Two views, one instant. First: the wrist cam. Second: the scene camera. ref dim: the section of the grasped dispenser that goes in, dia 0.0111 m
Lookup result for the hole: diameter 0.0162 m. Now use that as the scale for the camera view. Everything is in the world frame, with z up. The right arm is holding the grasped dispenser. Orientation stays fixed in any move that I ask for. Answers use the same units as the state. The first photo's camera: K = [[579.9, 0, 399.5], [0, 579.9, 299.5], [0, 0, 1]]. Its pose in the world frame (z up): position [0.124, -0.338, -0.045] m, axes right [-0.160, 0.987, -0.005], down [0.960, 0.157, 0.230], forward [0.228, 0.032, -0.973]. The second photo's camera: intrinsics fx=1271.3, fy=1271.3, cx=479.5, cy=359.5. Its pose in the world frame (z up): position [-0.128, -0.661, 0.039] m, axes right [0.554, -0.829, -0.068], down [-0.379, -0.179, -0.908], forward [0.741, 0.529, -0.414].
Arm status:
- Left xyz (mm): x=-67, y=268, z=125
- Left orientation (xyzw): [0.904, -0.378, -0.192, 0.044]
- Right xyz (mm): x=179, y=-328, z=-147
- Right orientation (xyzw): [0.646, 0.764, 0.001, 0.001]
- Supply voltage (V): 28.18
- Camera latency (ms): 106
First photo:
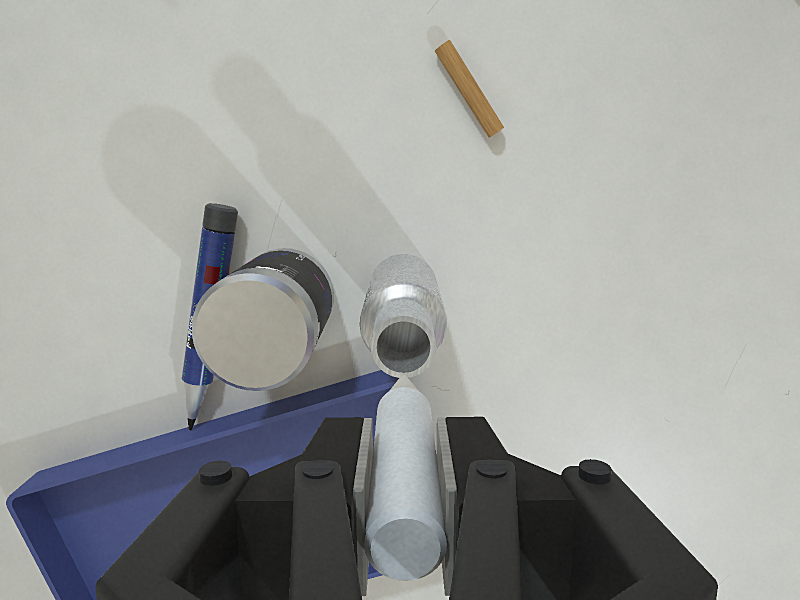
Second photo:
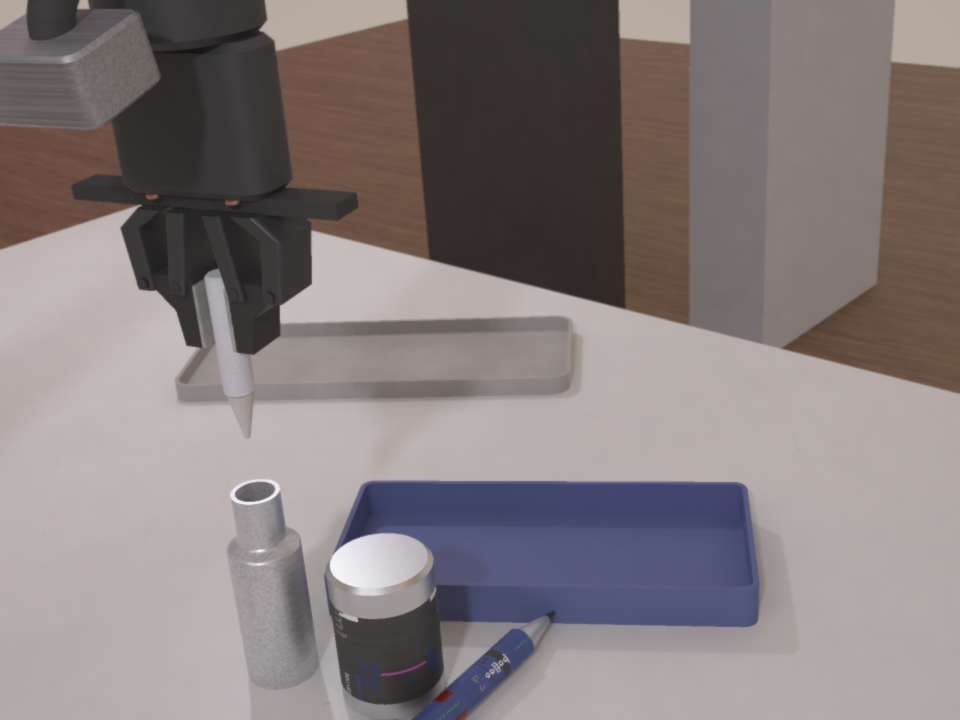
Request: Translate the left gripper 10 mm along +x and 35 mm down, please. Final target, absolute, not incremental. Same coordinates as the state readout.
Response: x=-57, y=268, z=90
